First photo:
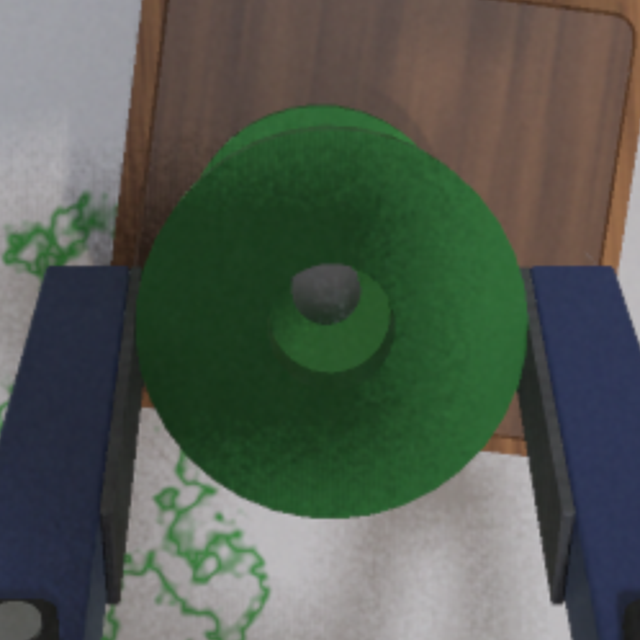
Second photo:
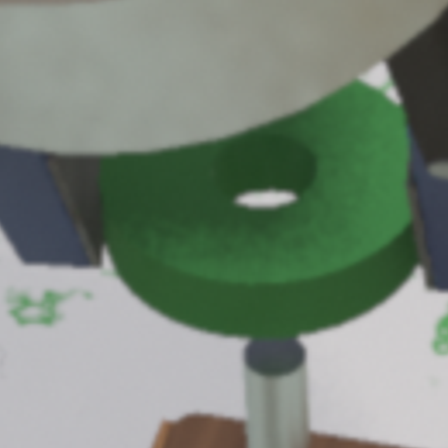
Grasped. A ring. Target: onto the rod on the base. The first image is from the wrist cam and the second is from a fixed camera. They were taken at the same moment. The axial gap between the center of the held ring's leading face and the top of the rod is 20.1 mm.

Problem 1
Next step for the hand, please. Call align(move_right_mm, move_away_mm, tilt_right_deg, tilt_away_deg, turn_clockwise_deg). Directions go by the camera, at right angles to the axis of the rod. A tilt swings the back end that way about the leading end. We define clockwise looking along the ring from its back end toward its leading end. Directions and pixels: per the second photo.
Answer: align(-0.1, -0.7, 0, 0, 0)
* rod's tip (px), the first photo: (326,290)
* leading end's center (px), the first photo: (329,312)
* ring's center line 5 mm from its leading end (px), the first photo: (330,320)
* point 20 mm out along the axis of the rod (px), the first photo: (330,319)
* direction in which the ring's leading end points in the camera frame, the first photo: [0.00, -0.13, 0.99]
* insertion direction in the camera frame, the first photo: [0.00, -0.13, 0.99]
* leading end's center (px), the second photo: (267,227)
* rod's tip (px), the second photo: (274,354)
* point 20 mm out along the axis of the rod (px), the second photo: (267,232)
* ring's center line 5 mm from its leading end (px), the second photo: (266,195)
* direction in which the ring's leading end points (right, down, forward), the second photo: [-0.01, 0.68, 0.74]
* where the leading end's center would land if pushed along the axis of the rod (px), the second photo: (275,350)
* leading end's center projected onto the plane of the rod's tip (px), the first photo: (326,284)
